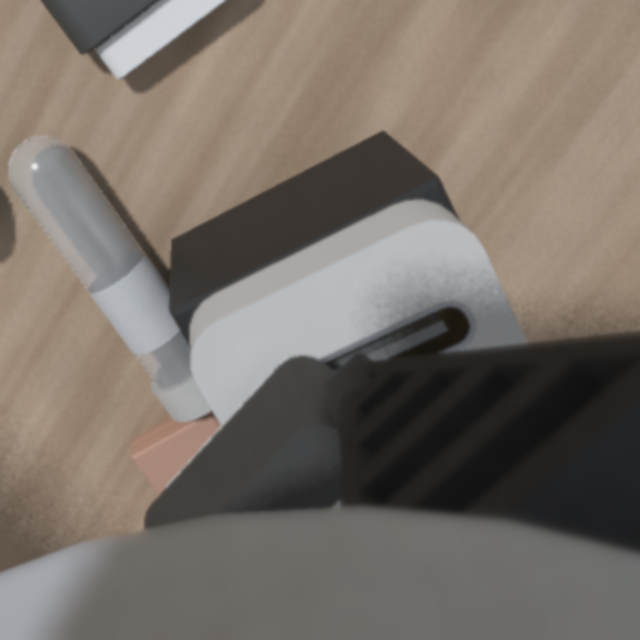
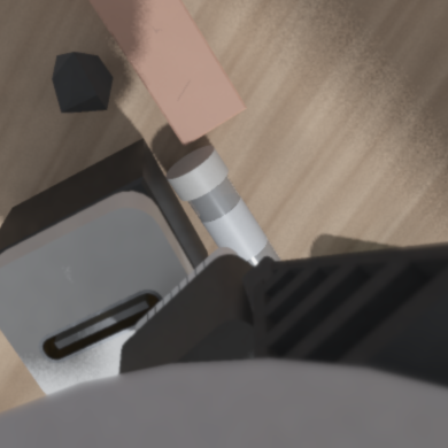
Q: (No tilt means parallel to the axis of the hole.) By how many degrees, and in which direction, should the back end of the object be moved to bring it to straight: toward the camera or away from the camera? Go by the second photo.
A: 6.0°, toward the camera
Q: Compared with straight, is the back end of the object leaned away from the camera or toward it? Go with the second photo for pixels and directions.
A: Away from the camera
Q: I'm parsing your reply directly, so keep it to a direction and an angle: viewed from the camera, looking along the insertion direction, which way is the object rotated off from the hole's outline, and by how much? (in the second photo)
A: counterclockwise 21.2°
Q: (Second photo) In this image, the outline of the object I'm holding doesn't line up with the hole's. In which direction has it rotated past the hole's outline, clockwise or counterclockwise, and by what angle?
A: Counterclockwise, 21.2°.
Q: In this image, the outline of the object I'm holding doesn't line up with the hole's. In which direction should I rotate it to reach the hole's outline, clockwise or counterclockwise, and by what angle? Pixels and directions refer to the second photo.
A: Clockwise, 21.2°.
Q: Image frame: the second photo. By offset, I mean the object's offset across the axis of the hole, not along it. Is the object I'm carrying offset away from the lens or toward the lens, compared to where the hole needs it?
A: It's offset toward the lens.
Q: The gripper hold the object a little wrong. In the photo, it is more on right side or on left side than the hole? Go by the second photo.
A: Right side
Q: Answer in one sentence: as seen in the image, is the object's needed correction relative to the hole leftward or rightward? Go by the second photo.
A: Its needed correction is leftward.
